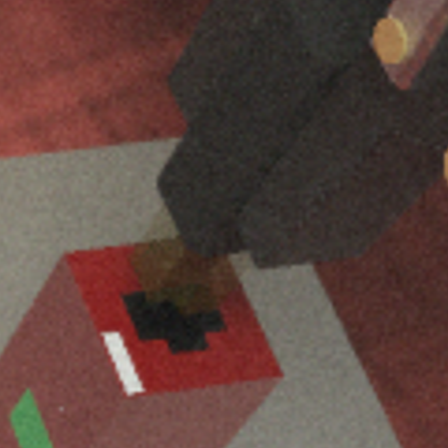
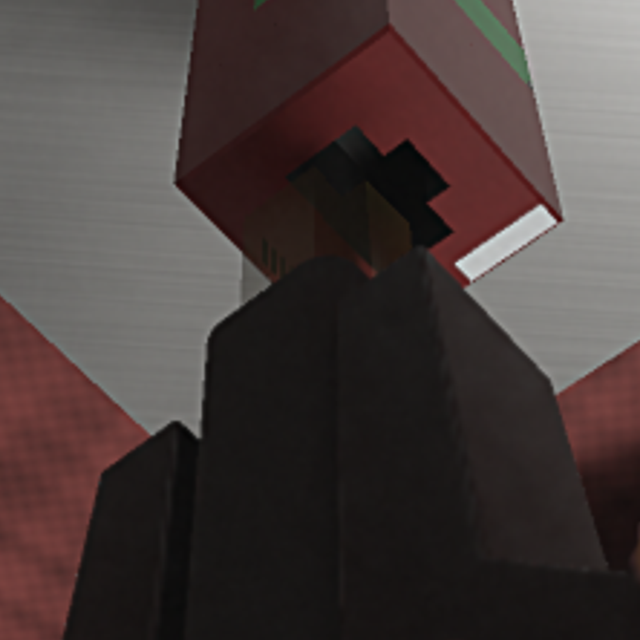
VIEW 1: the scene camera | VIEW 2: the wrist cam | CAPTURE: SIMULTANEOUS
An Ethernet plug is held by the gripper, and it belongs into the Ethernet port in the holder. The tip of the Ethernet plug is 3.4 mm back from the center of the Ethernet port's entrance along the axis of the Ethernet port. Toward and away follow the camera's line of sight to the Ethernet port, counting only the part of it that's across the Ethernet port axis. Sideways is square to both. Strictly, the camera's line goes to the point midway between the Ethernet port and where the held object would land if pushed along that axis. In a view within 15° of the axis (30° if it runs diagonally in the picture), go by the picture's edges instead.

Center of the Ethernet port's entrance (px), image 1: (173, 311)
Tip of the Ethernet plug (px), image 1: (181, 275)
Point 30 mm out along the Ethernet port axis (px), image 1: (269, 178)
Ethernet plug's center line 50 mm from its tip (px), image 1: (345, 30)
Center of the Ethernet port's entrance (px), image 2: (370, 204)
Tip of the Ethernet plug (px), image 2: (330, 241)
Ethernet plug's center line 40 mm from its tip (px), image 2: (339, 619)
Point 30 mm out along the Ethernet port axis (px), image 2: (383, 446)
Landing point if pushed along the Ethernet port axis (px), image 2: (329, 218)
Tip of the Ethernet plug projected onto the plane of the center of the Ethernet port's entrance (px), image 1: (171, 289)
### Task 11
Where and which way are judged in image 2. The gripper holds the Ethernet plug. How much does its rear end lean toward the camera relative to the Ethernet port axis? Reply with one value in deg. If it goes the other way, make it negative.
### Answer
-1
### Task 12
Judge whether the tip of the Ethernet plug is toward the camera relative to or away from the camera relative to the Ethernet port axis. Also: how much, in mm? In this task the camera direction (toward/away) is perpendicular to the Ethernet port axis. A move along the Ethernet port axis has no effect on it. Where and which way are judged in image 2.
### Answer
Away, 1.1 mm
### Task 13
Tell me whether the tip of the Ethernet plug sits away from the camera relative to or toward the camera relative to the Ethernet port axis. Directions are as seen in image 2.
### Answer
Away
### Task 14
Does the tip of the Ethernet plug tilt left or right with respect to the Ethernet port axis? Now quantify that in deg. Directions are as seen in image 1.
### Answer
Right, 1 degree
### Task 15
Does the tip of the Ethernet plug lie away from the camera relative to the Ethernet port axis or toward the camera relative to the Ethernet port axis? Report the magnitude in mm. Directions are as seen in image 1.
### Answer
Away, 2.7 mm
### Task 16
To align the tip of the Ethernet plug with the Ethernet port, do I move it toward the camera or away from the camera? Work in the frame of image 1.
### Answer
Toward
